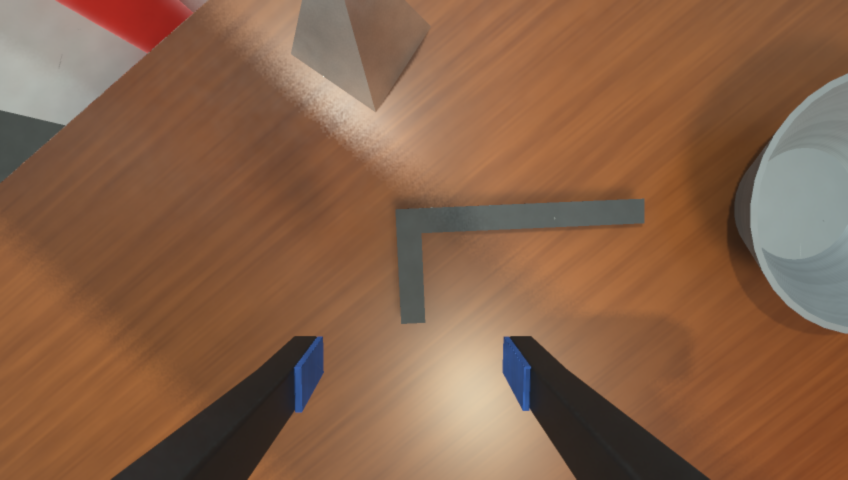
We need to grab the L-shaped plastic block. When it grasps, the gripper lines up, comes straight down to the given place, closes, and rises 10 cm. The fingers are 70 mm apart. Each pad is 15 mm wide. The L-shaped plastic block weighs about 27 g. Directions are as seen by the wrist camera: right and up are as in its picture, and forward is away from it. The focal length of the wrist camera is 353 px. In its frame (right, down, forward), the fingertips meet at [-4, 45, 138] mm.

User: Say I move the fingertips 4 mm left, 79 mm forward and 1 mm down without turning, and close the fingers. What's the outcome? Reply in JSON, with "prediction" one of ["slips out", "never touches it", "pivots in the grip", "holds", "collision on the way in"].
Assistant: {"prediction": "holds"}

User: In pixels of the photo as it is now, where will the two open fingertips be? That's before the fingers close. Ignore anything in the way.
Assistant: [353, 315] and [467, 315]

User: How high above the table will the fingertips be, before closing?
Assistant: 5 mm
